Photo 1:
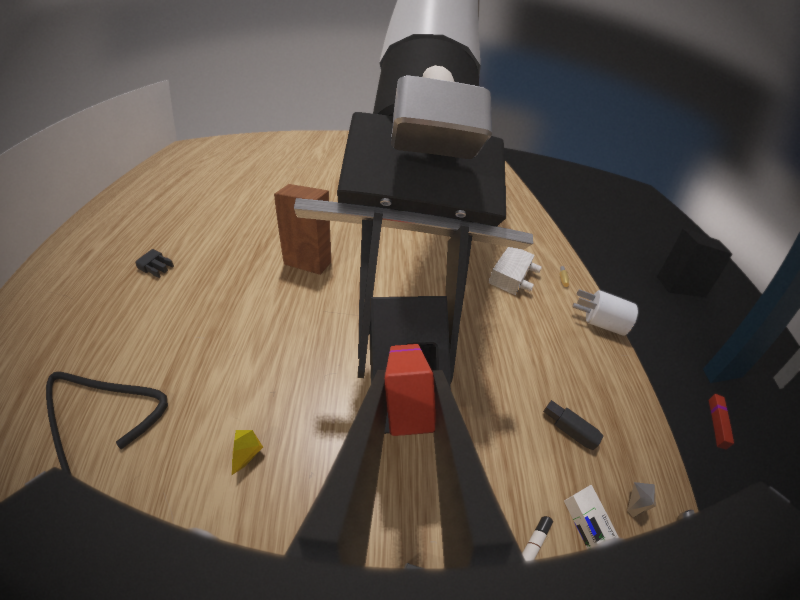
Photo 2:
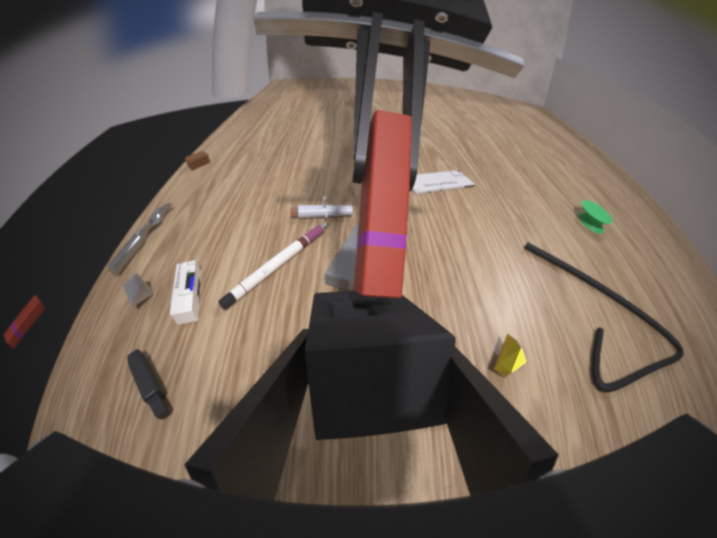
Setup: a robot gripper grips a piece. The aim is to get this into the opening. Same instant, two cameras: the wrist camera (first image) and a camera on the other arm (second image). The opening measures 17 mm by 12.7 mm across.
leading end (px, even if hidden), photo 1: (406, 364)
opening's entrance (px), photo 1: (421, 365)
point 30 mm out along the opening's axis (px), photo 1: (440, 371)
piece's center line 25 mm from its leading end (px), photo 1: (407, 378)
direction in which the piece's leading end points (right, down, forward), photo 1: [0.01, 0.00, 1.00]
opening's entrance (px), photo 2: (352, 308)
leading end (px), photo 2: (375, 294)
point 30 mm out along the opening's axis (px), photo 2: (347, 203)
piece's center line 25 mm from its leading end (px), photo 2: (382, 208)
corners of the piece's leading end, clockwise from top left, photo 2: (354, 291), (386, 293), (400, 298), (362, 295)
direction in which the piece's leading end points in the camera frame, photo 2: [-0.08, 1.00, 0.00]
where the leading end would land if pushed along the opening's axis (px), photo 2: (376, 307)
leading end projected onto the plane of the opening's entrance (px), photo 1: (404, 363)
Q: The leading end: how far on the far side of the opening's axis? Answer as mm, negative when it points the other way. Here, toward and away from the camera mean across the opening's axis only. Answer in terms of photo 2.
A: -0.1
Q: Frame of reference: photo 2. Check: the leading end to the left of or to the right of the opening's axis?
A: right
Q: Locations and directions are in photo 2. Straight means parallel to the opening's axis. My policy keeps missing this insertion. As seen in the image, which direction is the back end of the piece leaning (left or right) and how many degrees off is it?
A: Right, 7 degrees
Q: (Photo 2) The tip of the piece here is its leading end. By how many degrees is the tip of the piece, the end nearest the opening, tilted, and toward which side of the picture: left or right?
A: 7° to the left
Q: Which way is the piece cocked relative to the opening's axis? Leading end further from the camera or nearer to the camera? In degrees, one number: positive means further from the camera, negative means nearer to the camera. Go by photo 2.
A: -8
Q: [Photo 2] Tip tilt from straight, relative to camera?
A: 8° toward the camera.
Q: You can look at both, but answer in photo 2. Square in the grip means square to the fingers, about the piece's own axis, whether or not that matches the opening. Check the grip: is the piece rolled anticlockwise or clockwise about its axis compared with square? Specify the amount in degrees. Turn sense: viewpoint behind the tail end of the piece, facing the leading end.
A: 5° anticlockwise
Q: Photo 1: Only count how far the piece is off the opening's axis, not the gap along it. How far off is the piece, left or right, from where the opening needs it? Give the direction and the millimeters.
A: 7.0 mm left
